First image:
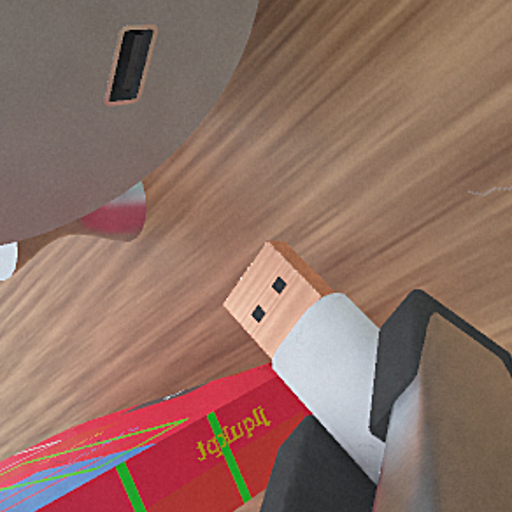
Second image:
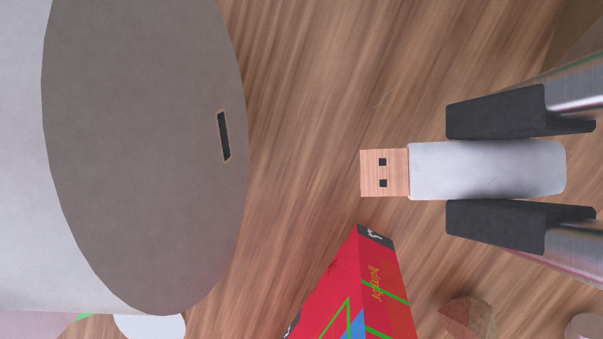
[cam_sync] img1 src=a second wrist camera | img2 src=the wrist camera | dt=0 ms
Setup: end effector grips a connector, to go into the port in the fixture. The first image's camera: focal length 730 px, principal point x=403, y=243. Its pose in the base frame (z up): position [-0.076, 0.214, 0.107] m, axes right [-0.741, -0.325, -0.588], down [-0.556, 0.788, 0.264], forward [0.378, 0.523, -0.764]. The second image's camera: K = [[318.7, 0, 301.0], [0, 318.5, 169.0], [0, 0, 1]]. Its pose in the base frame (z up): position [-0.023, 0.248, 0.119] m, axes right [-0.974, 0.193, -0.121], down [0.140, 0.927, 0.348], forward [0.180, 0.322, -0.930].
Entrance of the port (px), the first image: x=130, y=66
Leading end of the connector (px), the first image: x=253, y=272
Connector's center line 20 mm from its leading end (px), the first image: x=345, y=370
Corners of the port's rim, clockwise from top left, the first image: x=124, y=30, x=154, y=28, x=136, y=98, x=108, y=102
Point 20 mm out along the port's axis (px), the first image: x=212, y=147
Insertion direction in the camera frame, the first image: [-0.69, -0.65, 0.31]
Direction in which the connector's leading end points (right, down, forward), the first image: [-0.69, -0.64, 0.34]
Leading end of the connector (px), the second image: x=359, y=173
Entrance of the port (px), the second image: x=224, y=136
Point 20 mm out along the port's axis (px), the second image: x=299, y=133
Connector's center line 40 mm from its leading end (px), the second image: x=531, y=168
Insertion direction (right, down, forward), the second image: [-0.99, 0.02, 0.14]
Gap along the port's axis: 35 mm
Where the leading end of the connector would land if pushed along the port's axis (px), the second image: x=229, y=176
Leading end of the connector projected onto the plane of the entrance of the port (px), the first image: x=113, y=126
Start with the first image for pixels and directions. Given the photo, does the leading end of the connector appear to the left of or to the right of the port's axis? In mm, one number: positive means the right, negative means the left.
-8
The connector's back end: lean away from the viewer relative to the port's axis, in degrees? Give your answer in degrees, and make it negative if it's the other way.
-1.9
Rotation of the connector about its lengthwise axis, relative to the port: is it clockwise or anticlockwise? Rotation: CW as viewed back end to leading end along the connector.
Clockwise
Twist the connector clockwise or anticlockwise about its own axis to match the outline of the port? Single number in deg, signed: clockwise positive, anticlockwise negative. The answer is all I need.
-20.4
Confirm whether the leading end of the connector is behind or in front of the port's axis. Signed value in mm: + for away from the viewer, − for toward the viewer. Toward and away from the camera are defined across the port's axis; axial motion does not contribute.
7
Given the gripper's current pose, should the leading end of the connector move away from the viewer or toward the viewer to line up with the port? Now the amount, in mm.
Toward, 7 mm
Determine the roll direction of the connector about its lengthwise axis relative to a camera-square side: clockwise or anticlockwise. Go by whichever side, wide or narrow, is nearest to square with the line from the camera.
Anticlockwise
